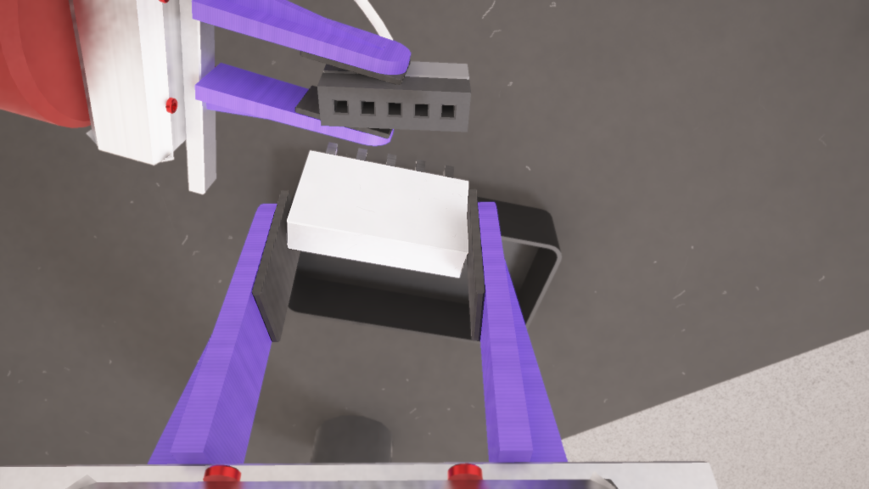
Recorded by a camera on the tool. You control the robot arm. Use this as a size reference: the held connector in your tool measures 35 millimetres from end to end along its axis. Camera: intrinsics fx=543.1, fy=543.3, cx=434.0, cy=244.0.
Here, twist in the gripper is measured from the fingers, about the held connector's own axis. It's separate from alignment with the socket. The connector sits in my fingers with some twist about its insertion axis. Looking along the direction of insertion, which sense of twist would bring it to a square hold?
Counterclockwise
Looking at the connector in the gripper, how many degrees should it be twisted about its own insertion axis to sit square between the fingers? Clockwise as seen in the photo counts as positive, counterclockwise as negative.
-12°
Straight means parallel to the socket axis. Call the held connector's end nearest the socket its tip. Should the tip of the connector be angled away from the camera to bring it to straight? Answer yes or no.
yes
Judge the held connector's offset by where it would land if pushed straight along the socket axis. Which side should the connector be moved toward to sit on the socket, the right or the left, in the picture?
left
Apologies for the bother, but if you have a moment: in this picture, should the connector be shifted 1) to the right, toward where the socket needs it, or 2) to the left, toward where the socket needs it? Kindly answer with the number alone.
2
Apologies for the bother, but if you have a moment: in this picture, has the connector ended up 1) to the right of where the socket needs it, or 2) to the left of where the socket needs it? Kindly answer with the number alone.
1
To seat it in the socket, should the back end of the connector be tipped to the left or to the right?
right
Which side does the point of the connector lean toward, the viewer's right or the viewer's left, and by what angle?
The viewer's right, 2°
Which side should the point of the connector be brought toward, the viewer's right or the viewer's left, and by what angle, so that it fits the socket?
The viewer's left, 2°
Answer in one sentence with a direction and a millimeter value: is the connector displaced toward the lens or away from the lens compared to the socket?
It is displaced 4.1 mm away from the lens.
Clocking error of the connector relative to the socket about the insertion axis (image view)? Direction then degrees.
CW 9 deg
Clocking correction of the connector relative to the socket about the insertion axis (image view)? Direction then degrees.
CCW 9 deg
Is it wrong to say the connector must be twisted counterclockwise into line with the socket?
No
